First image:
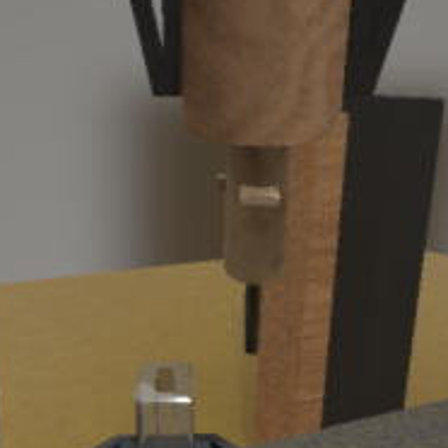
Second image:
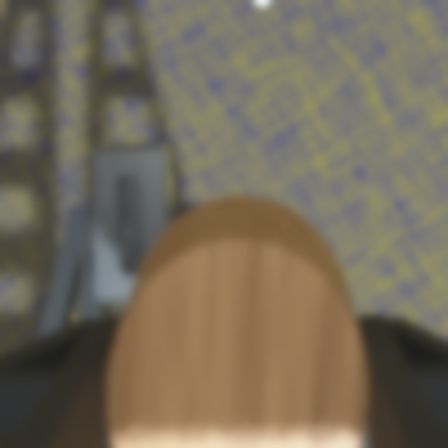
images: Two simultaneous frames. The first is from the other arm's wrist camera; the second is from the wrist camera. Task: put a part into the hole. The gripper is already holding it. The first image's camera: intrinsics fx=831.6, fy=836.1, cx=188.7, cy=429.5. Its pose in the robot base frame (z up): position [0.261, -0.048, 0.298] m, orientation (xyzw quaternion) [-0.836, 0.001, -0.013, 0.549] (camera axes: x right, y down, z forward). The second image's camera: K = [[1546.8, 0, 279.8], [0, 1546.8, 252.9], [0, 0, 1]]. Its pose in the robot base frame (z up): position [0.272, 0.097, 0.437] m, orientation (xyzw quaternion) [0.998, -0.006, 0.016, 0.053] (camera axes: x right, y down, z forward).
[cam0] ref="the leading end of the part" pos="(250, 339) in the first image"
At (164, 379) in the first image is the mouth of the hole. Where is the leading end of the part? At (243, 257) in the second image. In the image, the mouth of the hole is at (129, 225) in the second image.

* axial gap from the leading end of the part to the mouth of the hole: 7.6 mm
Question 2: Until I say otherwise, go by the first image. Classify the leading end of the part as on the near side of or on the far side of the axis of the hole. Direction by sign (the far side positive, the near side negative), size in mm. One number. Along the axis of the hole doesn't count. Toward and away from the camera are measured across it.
-2.7
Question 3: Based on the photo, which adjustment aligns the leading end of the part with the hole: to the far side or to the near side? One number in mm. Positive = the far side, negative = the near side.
2.7
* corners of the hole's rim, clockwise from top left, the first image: (156, 367), (173, 367), (173, 392), (155, 393)
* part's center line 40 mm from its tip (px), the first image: (262, 63)
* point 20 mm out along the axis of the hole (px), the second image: (111, 240)
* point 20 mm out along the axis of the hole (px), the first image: (162, 257)
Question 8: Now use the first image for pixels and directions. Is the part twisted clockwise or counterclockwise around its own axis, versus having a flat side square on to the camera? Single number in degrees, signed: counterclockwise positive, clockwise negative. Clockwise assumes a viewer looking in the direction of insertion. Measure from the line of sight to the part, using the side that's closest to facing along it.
2
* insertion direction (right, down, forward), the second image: [0.00, -0.10, 1.00]
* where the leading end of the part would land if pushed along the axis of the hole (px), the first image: (249, 385)
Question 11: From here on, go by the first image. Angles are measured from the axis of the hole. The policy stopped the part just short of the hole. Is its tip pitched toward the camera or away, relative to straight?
Its tip is pitched away from the camera.
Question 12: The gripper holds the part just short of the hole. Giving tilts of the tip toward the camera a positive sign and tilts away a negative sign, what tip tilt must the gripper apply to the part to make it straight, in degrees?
+7°
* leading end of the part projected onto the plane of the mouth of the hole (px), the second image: (244, 250)
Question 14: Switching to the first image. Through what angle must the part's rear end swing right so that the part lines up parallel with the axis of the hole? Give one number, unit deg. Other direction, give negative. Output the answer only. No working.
-1
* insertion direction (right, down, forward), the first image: [0.01, 0.92, 0.39]
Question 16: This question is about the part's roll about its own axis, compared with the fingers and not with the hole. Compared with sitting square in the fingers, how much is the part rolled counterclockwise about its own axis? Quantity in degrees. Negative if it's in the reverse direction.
-4
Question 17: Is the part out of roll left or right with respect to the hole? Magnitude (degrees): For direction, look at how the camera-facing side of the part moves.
left, 4°
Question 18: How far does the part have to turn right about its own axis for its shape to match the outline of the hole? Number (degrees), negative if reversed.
4
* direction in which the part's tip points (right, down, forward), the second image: [-0.01, -0.22, 0.97]
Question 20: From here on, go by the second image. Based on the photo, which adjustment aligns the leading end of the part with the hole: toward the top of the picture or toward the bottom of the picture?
up
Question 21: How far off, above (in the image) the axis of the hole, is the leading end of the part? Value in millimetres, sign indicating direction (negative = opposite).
-3.1
